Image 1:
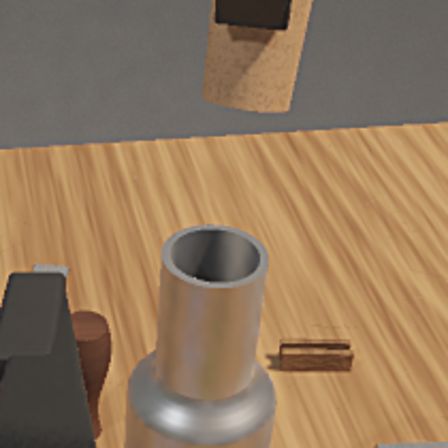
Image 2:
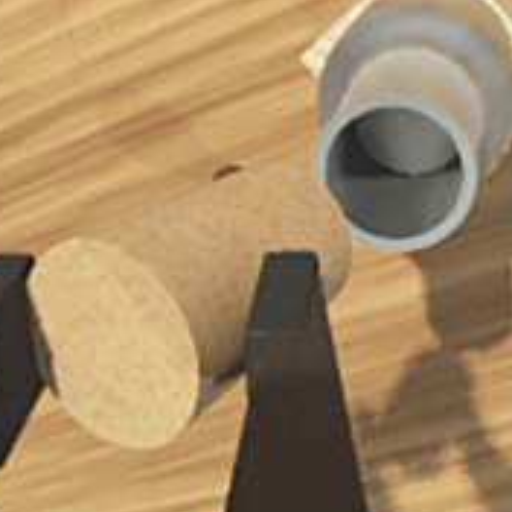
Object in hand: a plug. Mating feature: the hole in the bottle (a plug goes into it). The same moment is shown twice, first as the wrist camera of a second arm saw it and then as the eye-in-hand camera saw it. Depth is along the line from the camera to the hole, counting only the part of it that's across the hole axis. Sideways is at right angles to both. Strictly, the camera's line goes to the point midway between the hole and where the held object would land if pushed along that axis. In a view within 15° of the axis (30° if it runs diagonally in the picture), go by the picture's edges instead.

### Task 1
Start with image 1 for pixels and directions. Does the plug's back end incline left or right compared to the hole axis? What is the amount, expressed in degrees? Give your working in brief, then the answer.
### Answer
Leading end at (244, 102)
10 mm back along its center line: (250, 66)
If it were straight, that would be at (248, 69)
The difference has a component of 2.1 px right
At about 3.65 px/mm, that's 2.1 / 3.65 = 0.6 mm
Its back end leans asin(0.6 / 10) = 3° that way, so its leading end points left
=> right, 3 deg
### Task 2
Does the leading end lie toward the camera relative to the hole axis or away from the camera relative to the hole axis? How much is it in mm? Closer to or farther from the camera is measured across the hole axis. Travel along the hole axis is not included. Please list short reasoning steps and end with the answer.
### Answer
Image 1: leading end at (244, 102), hole at (215, 255)
Image 2: leading end at (281, 240), hole at (393, 174)
Let g be the gap along the axis, d the offset away from image 1's camera, and s the offset to the right in image 1
s ≈ 4.0 mm
In image 1 it looks 43.2 mm out along the axis: 0.81 g + 0.59 d = 43.2
In image 2 it looks -13.4 mm across the axis (right is positive): -0.93 d - 0.37 s = -13.4
Solving: g = 44.0 mm, d = 12.8 mm
=> away, 12.8 mm
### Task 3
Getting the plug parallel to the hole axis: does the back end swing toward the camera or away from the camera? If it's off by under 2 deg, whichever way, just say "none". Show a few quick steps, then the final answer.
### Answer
Leading end at (244, 102)
10 mm back along its center line: (250, 66)
If it were straight, that would be at (248, 69)
The difference has a component of 5.3 px away from the camera
At about 1.65 px/mm, that's 5.3 / 1.65 = 3.2 mm
Its back end leans asin(3.2 / 10) = 19° that way, so its leading end points toward the camera
=> toward
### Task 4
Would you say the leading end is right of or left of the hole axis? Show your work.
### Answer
Leading end at (244, 102), hole at (215, 255)
Gap along the axis ≈ 44.1 mm
Pushed straight in, it lands at (230, 231)
Its miss has a component of 13.2 px right
Scale that way ≈ 3.33 px/mm
Offset = 13.2 / 3.33 = 4.0 mm
=> right
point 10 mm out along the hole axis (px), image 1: (217, 227)
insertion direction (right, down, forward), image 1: [-0.03, 0.77, 0.64]
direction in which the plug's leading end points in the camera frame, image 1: [-0.12, 0.92, 0.36]
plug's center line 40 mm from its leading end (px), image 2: (121, 337)
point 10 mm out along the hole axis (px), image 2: (388, 190)
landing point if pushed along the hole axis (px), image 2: (326, 157)
